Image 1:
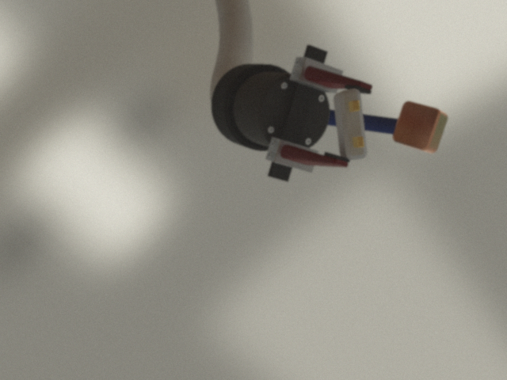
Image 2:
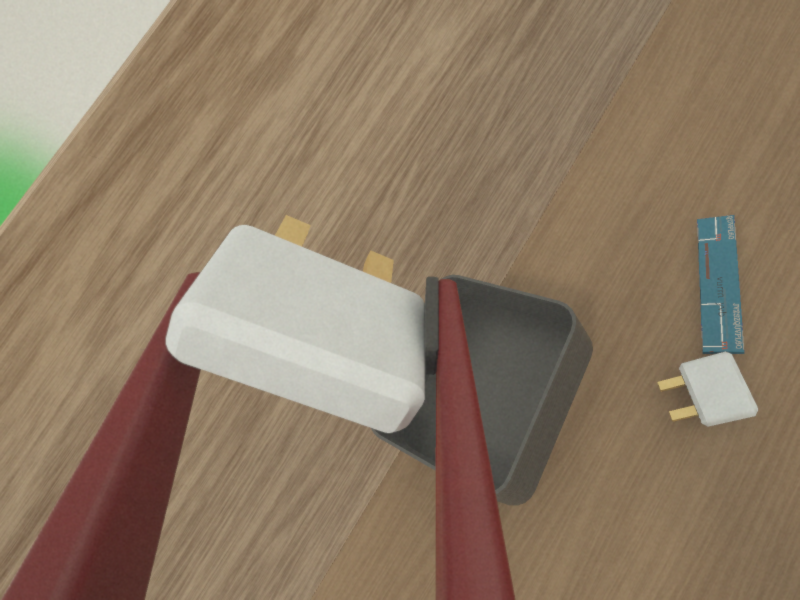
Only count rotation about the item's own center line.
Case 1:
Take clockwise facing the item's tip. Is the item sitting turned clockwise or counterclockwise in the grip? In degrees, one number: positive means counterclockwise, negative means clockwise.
24
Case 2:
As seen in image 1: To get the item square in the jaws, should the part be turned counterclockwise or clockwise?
Clockwise
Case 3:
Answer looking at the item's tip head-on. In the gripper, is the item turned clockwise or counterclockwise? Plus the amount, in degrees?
Counterclockwise, 24°
